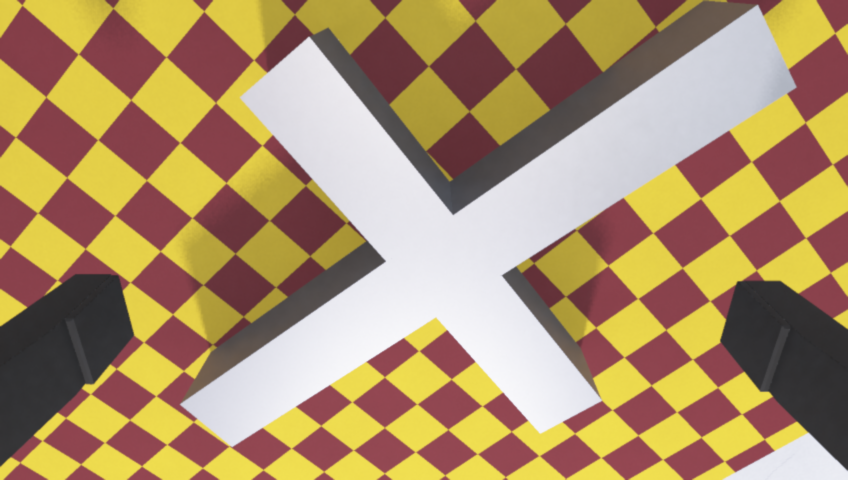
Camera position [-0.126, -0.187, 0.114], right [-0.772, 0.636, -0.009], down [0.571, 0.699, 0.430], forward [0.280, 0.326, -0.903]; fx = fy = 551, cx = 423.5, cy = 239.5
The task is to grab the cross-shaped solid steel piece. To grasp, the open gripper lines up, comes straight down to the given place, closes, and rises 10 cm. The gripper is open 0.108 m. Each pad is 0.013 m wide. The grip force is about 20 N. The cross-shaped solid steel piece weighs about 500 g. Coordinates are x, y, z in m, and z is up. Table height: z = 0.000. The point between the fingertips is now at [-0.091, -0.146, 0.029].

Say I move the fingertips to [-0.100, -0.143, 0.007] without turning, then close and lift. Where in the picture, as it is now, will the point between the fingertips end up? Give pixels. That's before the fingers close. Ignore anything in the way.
[468, 240]

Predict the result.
It's held firmly, and lifts cleanly.
